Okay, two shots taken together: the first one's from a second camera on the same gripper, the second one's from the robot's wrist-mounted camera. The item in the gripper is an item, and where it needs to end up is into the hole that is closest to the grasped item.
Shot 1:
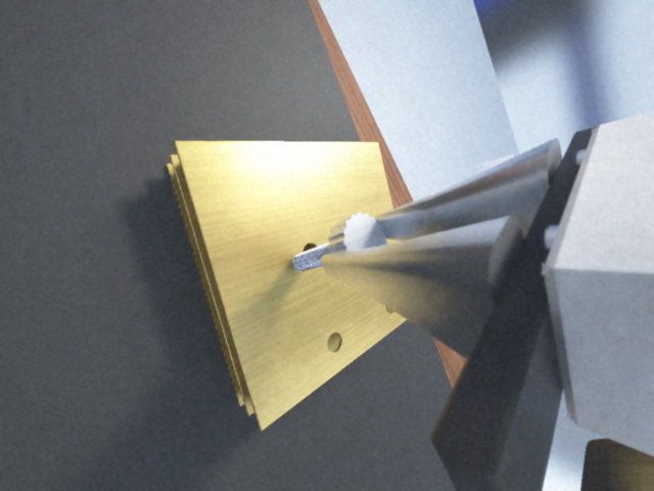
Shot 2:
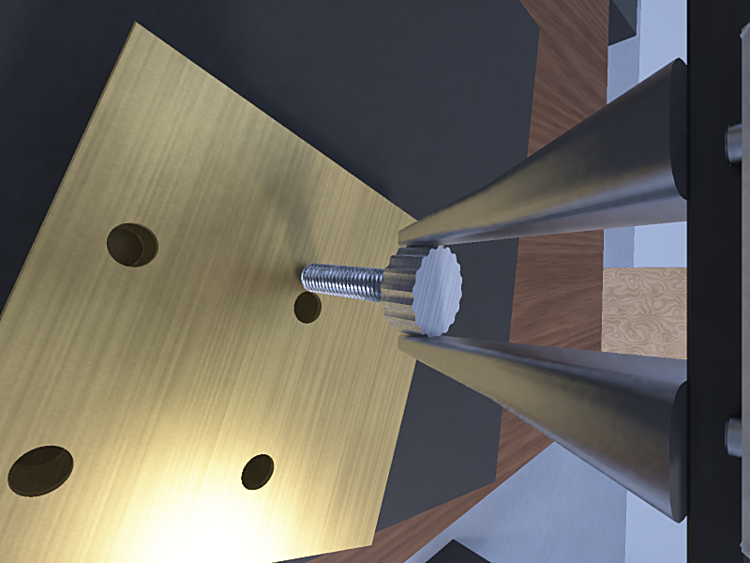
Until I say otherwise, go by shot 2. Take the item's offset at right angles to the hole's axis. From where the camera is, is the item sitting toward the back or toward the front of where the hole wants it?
front

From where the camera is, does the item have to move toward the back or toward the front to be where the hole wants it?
back

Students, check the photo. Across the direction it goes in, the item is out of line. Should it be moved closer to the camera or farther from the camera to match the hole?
Farther

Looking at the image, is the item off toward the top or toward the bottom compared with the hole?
It's off toward the top of the image.

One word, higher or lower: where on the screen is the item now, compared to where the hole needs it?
higher

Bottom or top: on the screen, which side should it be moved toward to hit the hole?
bottom

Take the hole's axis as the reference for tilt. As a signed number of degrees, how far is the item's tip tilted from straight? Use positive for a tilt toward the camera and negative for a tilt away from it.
+6.5°

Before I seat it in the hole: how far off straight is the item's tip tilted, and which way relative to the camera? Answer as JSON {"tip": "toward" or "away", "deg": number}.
{"tip": "toward", "deg": 6.5}

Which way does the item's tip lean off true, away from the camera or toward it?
Toward

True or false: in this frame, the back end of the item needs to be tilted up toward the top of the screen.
True

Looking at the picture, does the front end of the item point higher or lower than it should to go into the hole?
higher

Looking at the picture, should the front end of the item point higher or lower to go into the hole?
lower
